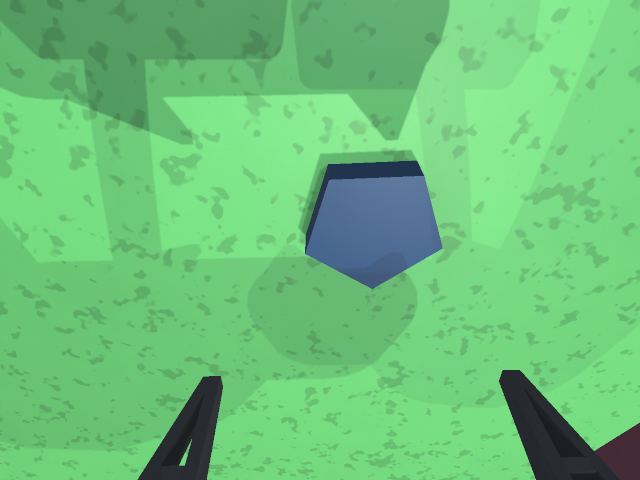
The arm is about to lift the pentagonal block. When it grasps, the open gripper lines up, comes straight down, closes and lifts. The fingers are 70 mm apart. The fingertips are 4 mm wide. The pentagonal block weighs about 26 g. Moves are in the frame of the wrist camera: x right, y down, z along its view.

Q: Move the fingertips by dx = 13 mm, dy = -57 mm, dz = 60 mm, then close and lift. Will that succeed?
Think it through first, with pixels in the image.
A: Open fingertips: (290, 183) and (469, 180)
Their height above the table: 7 mm
Way in: clear.
The fingers overlap it by 7 mm from their tips.
Width at the pads: 39 mm
Once gripped, the pads press on it about 20° from head-on.
Weight: about 26 g
Center of mass: (372, 223), 19 mm horizontally from the middle of where it's gripped
The pads can hold that.
Answer: Yes

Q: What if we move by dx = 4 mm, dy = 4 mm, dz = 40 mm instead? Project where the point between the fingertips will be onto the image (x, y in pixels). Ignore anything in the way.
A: (362, 353)

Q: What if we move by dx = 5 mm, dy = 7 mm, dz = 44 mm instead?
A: (363, 357)

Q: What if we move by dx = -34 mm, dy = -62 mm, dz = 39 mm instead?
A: (252, 160)

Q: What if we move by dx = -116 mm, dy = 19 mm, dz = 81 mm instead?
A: (80, 361)

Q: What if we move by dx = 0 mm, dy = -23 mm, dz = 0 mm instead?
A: (361, 287)
